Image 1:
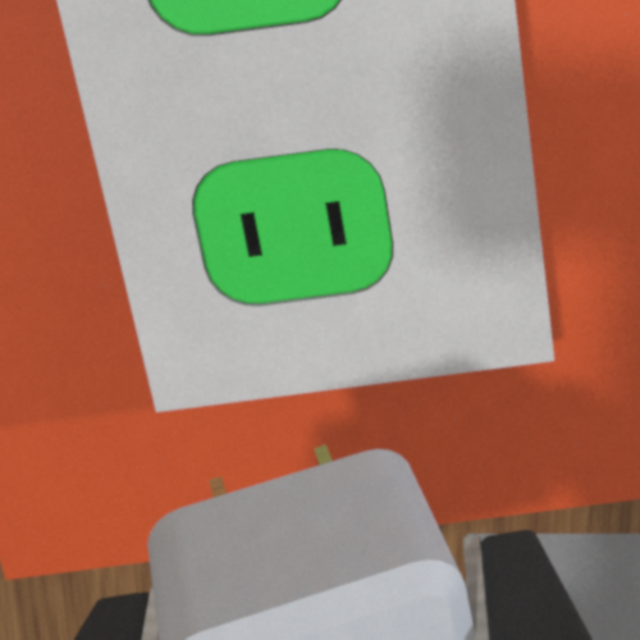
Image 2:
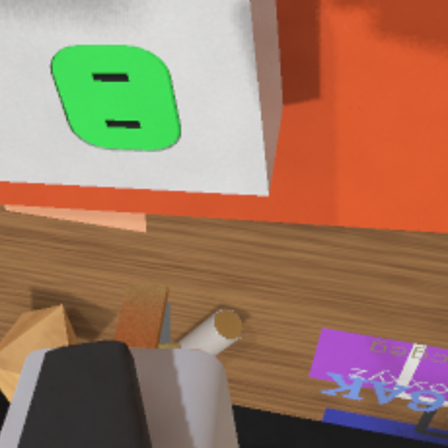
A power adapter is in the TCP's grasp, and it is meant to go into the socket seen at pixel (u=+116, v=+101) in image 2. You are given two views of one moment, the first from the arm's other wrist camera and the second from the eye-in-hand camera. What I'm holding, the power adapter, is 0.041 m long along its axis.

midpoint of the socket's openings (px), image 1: x=293, y=229
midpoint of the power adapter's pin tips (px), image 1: x=273, y=481
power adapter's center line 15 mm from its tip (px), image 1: x=295, y=556
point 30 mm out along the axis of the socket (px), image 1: x=271, y=307
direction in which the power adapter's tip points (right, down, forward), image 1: [-0.29, -0.40, 0.87]
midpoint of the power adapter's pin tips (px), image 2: x=154, y=316
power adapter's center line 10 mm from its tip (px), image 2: x=145, y=364
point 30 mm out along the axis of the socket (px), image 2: x=78, y=228
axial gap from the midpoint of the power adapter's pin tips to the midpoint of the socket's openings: 45.1 mm
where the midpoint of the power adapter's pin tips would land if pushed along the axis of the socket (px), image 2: x=202, y=107
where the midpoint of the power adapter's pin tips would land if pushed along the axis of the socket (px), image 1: x=305, y=329
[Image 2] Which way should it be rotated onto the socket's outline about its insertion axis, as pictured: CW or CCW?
CW
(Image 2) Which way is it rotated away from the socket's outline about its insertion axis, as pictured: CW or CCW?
CCW
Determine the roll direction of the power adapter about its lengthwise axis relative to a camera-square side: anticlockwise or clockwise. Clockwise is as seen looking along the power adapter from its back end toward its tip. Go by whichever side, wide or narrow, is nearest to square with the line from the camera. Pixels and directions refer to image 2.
anticlockwise
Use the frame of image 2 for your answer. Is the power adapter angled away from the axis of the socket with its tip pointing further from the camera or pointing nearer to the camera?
further
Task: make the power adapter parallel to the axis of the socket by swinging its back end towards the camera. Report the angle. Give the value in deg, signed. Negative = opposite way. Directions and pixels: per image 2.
-15
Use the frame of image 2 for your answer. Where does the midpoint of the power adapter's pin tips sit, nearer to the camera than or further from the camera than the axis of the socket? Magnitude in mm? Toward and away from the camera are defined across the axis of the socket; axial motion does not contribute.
4.3 mm nearer
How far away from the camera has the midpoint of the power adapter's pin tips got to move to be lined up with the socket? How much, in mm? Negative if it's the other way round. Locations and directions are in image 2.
4.3
